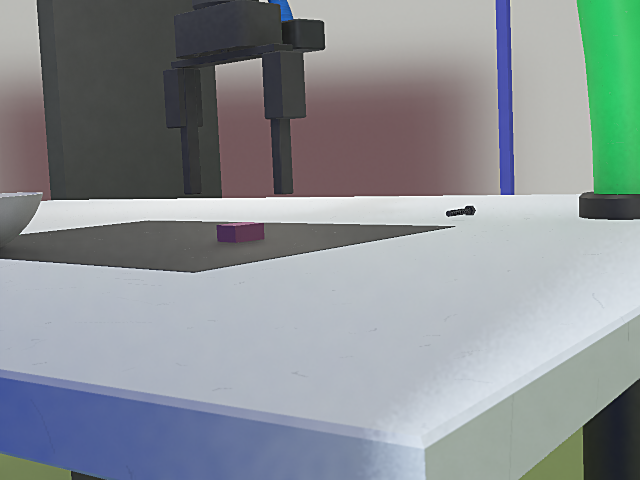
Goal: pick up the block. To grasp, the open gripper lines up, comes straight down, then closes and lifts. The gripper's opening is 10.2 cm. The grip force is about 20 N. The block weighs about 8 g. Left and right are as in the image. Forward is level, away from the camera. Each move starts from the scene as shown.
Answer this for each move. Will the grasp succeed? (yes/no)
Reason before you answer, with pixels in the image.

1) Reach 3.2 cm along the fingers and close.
Open fingertips: (198, 232) and (281, 236)
Their height above the table: 0.5 cm
Way in: clear.
The fingers overlap it by 0.8 cm from their tips.
Width at the pads: 2.2 cm
Once gripped, the pads press on it head-on.
Weight: about 8 g
Center of mass: (240, 232), 0.2 cm horizontally from the middle of where it's gripped
The pads can hold that.
Answer: yes

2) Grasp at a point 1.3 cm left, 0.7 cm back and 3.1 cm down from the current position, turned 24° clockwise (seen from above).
Open fingertips: (205, 231) and (238, 240)
Their height above the table: 0.5 cm
Way in: clear.
The fingers overlap it by 0.8 cm from their tips.
They meet a corner or a slope.
That's too steep for friction to hold.
Answer: no

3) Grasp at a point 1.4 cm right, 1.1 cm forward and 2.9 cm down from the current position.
Open fingertips: (217, 227) and (300, 231)
Their height above the table: 0.8 cm
Way in: clear.
The fingers overlap it by 0.6 cm from their tips.
Width at the pads: 2.2 cm
Once gripped, the pads press on it head-on.
Weight: about 8 g
Center of mass: (240, 232), 1.3 cm horizontally from the middle of where it's gripped
The pads can hold that.
Answer: yes

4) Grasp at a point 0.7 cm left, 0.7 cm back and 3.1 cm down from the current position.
Open fingertips: (188, 232) and (271, 237)
Their height above the table: 0.6 cm
Way in: clear.
The fingers overlap it by 0.8 cm from their tips.
Width at the pads: 2.3 cm
Once gripped, the pads press on it head-on.
Weight: about 8 g
Center of mass: (240, 232), 1.2 cm horizontally from the middle of where it's gripped
The pads can hold that.
Answer: yes

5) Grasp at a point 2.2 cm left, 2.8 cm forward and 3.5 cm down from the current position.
Open fingertips: (178, 233) and (255, 237)
Their height above the table: 0.2 cm
Way in: clear.
The fingers overlap it by 1.1 cm from their tips.
Width at the pads: 2.2 cm
Once gripped, the pads press on it head-on.
Weight: about 8 g
Center of mass: (240, 232), 0.2 cm horizontally from the middle of where it's gripped
The pads can hold that.
Answer: yes

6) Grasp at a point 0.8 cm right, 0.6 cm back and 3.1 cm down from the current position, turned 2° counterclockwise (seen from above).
Open fingertips: (205, 231) and (293, 235)
Their height above the table: 0.6 cm
Way in: clear.
The fingers overlap it by 0.7 cm from their tips.
Width at the pads: 2.3 cm
Once gripped, the pads press on it head-on.
Weight: about 8 g
Center of mass: (240, 232), 0.1 cm horizontally from the middle of where it's gripped
The pads can hold that.
Answer: yes

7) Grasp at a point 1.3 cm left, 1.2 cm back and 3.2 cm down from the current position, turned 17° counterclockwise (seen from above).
Open fingertips: (167, 235) and (275, 236)
Their height above the table: 0.5 cm
Way in: clear.
The fingers overlap it by 0.8 cm from their tips.
They meet a corner or a slope.
That's too steep for friction to hold.
Answer: no
